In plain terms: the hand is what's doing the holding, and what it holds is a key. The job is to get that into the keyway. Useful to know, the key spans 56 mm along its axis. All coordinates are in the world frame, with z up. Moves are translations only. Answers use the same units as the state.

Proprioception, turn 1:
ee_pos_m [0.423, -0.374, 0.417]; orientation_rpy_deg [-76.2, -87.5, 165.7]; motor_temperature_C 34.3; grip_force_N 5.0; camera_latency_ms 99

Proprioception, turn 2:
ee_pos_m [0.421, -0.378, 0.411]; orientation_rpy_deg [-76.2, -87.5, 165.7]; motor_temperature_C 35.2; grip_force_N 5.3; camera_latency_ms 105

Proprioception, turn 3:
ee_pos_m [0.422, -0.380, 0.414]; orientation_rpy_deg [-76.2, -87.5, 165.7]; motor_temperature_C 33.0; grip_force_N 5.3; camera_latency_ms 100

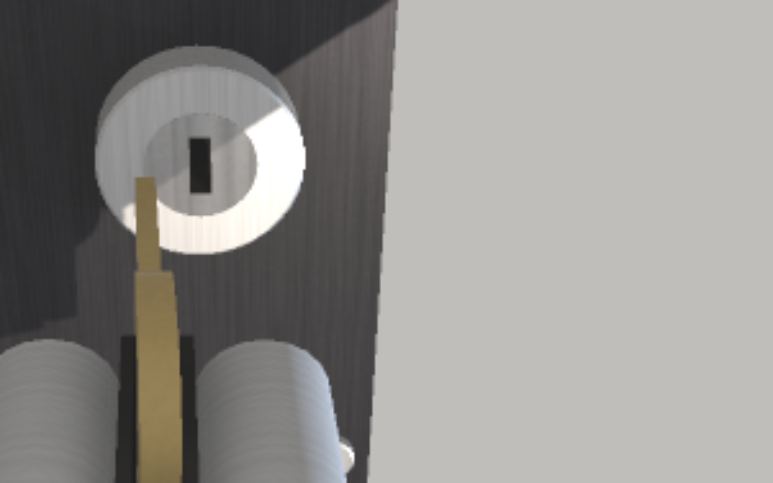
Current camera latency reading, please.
100 ms

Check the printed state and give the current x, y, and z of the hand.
[0.422, -0.380, 0.414]
